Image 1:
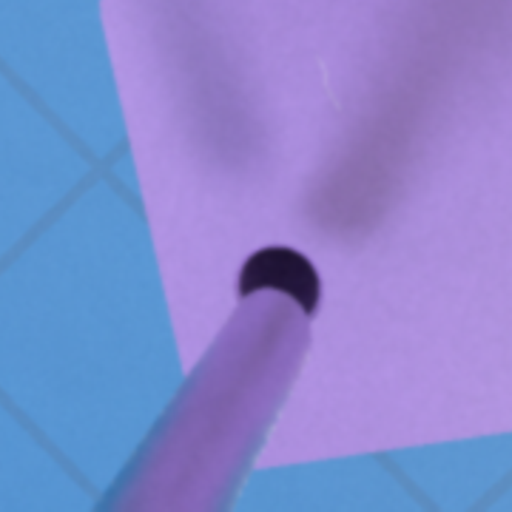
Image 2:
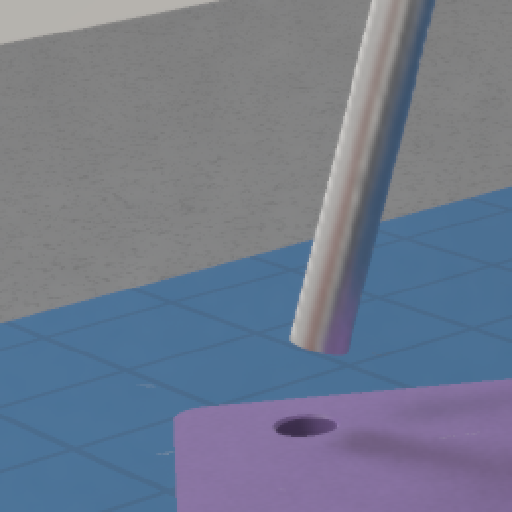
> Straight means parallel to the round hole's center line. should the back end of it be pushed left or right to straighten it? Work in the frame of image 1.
right
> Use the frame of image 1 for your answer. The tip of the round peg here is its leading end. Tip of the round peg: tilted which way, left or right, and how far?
8° to the right
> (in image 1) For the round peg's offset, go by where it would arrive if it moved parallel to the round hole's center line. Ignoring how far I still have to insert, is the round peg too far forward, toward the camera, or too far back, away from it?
It's too far forward.
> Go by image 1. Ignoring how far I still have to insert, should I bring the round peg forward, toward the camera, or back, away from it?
I should bring it back.
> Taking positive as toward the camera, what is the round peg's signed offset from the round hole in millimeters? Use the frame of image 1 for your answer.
+2.1 mm
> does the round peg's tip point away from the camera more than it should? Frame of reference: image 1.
yes
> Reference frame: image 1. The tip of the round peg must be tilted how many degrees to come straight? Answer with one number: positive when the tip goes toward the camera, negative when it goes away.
+16°
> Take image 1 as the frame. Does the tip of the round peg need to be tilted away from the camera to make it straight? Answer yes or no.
no
